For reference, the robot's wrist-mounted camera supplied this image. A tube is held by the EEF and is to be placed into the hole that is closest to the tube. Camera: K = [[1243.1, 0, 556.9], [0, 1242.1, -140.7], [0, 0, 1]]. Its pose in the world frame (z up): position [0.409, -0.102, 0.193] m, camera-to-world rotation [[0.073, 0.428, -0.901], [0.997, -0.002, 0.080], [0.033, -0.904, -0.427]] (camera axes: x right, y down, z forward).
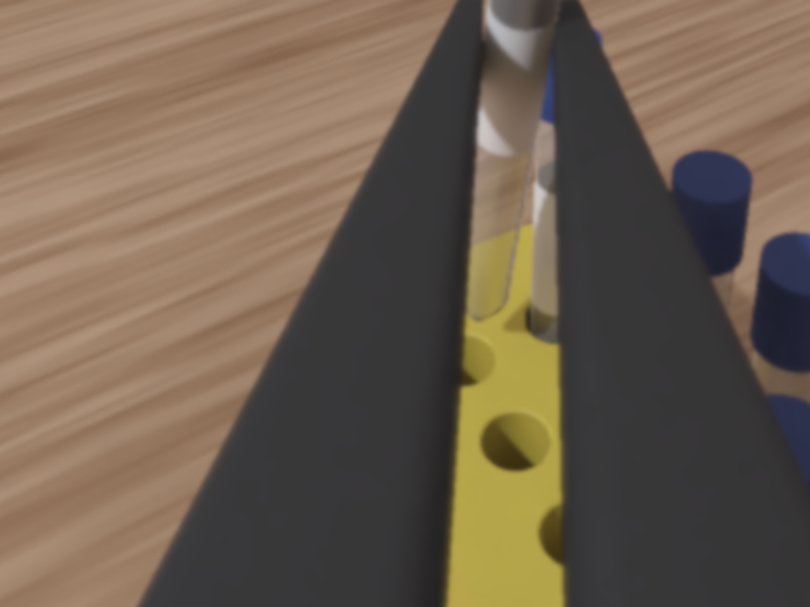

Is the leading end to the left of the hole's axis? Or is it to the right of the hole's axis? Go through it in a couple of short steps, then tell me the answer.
Leading end at [478, 316], hole at [462, 359]
Gap along the axis ≈ 6.4 mm
Pushed straight in, it lands at [478, 347]
Its miss has a component of 15.3 px to the right
Scale that way ≈ 6.59 px/mm
Offset = 15.3 / 6.59 = 2.3 mm
=> Right
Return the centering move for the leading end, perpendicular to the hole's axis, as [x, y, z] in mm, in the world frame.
[2.1, -2.3, 0.0]
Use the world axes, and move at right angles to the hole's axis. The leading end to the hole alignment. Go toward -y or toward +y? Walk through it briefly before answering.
Move to the right ≈ -2.3 mm, along [0.01, 1.00, 0.00]
Move away from the viewer ≈ -2.1 mm, along [-1.00, 0.01, 0.00]
y: -2.3 × 1.0 + -2.1 × 0.01 = -2.3 mm
=> -y
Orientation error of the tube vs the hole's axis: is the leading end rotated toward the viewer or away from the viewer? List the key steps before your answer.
Leading end at [478, 316]
50 mm back along its center line: [508, 112]
If it were straight, that would be at [480, 37]
The difference has a component of 62.0 px toward the viewer
At about 4.52 px/mm, that's 62.0 / 4.52 = 13.7 mm
Its rear end leans asin(13.7 / 50) = 16° that way, so its leading end points away from the viewer
=> Away
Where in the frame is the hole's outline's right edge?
[495, 358]
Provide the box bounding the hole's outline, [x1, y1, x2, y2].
[430, 334, 495, 385]
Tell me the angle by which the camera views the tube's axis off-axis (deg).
29
